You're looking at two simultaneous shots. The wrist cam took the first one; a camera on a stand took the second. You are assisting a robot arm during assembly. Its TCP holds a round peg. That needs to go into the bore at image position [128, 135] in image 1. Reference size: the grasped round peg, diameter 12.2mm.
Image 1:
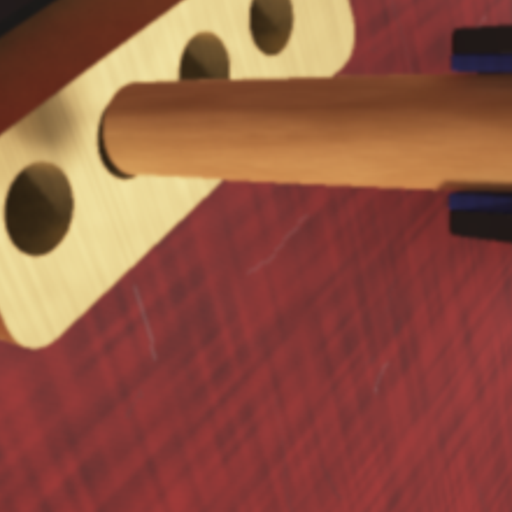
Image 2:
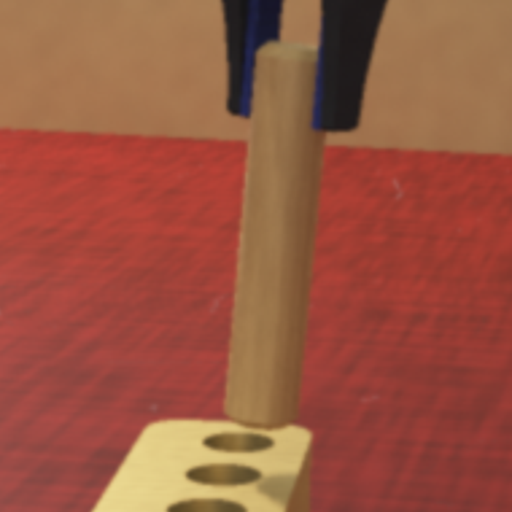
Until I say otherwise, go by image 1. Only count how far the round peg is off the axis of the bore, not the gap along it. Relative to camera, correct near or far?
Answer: Far
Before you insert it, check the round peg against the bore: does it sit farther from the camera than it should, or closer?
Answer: Closer
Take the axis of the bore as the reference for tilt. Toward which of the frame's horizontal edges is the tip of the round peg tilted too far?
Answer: Toward the bottom edge
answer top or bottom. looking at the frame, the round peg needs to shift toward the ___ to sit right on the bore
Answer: bottom
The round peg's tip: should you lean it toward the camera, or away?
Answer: toward
